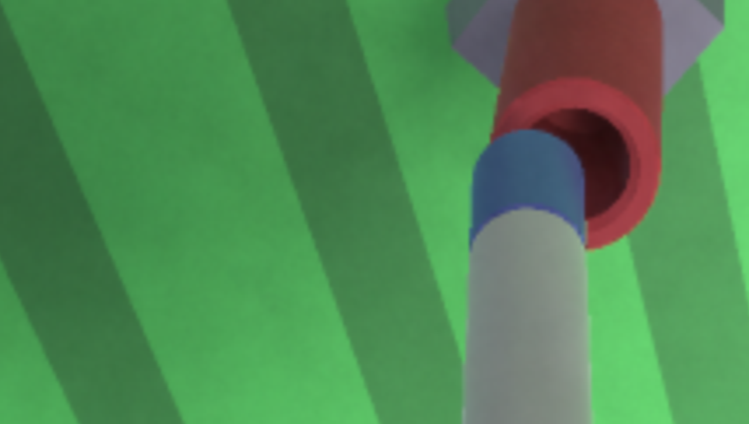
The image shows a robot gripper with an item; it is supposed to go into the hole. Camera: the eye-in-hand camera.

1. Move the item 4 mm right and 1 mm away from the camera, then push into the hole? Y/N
No. Tilt the item's rear end 4° left and 5° toward the camera, pivoting on its leading end. Then make that move, and slide it straight in.

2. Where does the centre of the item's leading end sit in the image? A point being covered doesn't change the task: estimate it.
x=527, y=178

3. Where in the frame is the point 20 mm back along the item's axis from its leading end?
x=527, y=305

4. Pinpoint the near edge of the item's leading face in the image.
x=532, y=135

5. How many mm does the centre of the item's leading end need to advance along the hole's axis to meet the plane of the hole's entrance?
5 mm

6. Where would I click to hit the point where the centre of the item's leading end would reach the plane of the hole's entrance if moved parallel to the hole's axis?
x=531, y=154

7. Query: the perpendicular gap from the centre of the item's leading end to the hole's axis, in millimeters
4 mm
